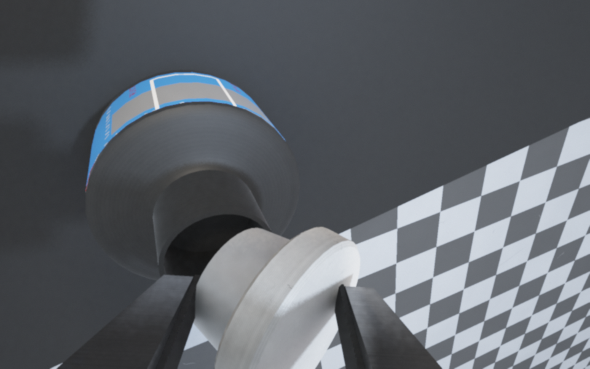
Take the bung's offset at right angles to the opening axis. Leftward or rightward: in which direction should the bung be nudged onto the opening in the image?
Leftward

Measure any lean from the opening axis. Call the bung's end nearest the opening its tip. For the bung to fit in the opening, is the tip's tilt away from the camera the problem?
No

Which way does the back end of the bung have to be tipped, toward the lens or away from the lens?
Toward the lens

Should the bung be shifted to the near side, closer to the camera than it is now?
No

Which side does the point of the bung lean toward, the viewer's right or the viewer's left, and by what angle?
The viewer's left, 31°

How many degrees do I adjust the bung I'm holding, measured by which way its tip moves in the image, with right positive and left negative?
31°
